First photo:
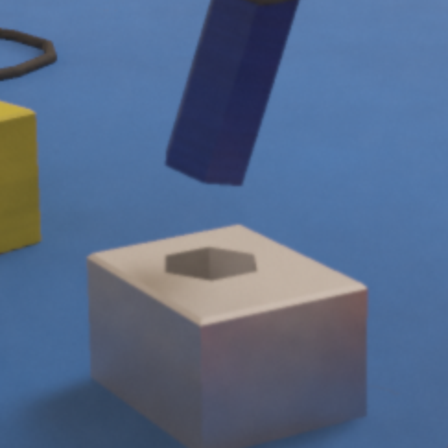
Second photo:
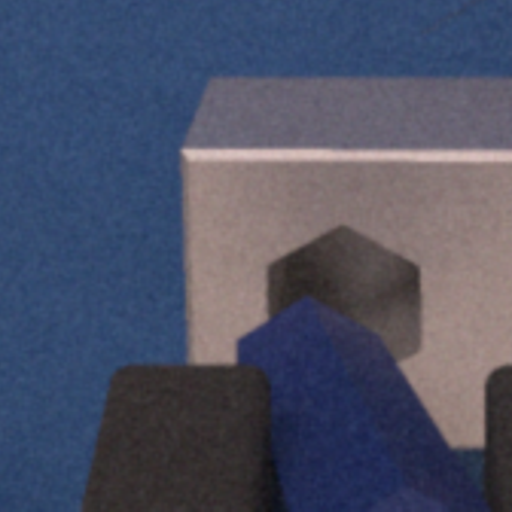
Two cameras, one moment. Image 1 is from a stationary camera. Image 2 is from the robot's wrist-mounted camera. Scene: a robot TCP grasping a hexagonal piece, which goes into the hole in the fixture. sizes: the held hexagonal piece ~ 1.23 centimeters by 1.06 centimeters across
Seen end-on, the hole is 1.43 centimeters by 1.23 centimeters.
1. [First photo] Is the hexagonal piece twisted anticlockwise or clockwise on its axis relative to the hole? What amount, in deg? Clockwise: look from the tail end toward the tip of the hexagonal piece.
1 deg clockwise
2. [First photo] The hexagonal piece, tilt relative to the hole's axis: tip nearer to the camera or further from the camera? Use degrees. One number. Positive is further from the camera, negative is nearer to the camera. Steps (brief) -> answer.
If it were straight, the hexagonal piece would be seen about 74° from end-on
It's seen about 72° from end-on
Its tail end leans 74 - 72 = 2° nearer to the camera, so its tip points further from the camera
Answer: 2
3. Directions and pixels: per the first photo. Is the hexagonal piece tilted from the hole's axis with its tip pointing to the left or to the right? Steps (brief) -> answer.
Tip at [203, 168]
20 mm back along its center line: [245, 30]
If it were straight, that would be at [200, 24]
The difference has a component of 43.9 px to the right
At about 7.6 px/mm, that's 43.9 / 7.6 = 5.8 mm
Its tail end leans asin(5.8 / 20) = 17° that way, so its tip points to the left
Answer: Left
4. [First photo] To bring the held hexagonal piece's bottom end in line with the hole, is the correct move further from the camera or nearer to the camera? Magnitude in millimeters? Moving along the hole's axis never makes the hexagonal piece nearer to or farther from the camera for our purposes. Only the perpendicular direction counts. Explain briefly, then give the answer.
The first photo: tip at [203, 168], hole at [210, 263]
The second photo: tip at [308, 379], hole at [344, 308]
Let g be the gap along the axis, d the offset away from the first photo's camera, and s the offset to the right in the first photo
s ≈ -0.7 mm
In the first photo it looks 12.8 mm out along the axis: 0.94 g + 0.33 d = 12.8
In the second photo it looks -1.8 mm across the axis (right is positive): -0.93 d + 0.37 s = -1.8
Solving: g = 13.0 mm, d = 1.7 mm
Answer: 1.7 mm nearer
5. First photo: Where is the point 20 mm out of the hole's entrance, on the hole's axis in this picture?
[207, 121]
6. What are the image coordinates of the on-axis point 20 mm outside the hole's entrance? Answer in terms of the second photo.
[324, 428]
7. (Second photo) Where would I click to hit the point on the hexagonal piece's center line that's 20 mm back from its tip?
[339, 450]
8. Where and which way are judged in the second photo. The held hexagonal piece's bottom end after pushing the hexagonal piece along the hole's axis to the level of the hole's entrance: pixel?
[322, 305]
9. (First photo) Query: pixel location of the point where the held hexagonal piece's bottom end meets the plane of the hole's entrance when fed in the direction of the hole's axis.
[204, 259]
